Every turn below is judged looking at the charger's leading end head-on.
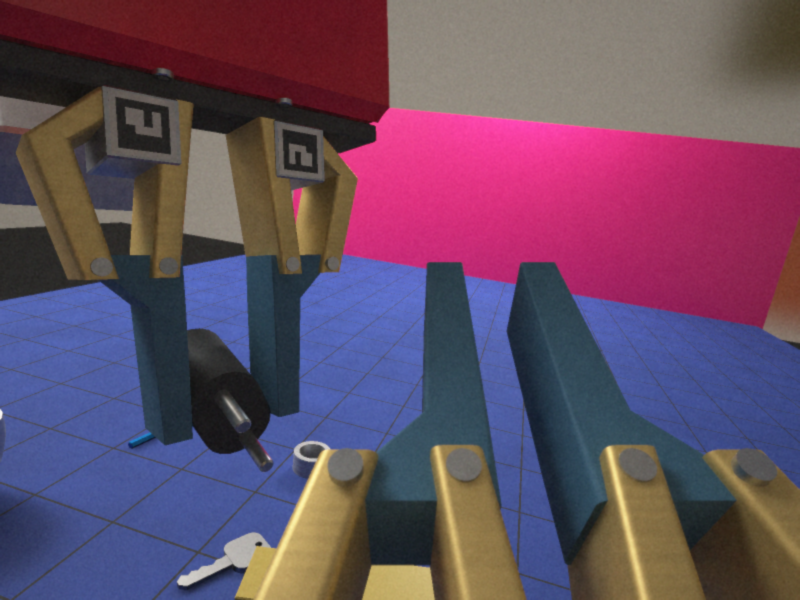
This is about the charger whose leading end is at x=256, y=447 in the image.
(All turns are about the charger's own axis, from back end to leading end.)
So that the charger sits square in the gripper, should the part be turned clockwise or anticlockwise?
clockwise
